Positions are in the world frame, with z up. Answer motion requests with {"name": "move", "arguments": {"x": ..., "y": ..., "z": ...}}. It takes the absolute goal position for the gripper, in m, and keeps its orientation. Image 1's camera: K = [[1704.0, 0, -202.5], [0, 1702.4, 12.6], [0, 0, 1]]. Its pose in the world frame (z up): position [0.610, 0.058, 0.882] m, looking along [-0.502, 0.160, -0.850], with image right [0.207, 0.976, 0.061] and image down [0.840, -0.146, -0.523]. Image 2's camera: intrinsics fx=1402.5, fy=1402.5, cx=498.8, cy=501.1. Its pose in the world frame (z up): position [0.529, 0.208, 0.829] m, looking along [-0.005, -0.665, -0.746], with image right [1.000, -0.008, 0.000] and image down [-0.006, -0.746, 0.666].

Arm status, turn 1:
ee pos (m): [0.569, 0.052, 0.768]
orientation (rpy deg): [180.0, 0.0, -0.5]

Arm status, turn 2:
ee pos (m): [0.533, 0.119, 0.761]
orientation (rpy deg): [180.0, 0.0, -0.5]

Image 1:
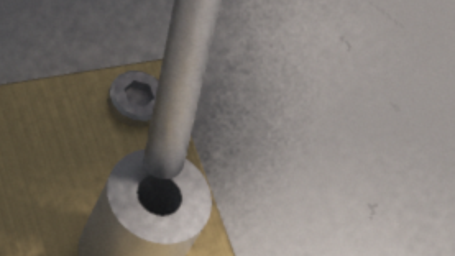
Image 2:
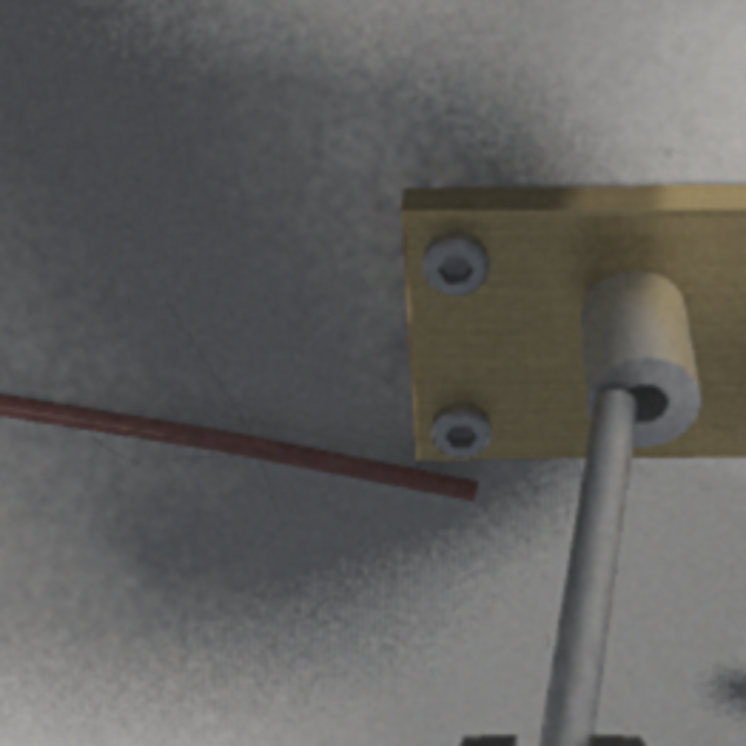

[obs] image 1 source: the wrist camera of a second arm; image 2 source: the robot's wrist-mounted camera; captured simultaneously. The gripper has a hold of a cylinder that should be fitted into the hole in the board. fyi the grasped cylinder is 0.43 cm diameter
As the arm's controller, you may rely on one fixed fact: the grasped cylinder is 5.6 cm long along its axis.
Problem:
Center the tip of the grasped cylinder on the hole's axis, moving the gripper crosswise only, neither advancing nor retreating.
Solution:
{"name": "move", "arguments": {"x": 0.536, "y": 0.118, "z": 0.761}}

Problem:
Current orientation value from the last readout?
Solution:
[180.0, 0.0, -0.5]

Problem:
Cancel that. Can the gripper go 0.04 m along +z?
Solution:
{"name": "move", "arguments": {"x": 0.533, "y": 0.119, "z": 0.801}}

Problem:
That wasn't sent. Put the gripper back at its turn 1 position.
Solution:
{"name": "move", "arguments": {"x": 0.569, "y": 0.052, "z": 0.768}}
